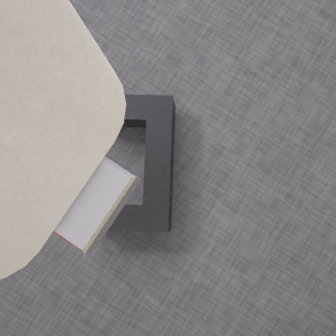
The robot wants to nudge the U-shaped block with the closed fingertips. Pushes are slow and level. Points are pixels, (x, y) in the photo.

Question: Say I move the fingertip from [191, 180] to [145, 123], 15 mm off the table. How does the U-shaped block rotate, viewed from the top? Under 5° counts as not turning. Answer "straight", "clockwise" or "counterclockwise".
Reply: counterclockwise

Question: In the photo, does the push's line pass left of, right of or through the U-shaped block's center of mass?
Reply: Right of it

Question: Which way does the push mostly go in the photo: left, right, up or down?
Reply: up
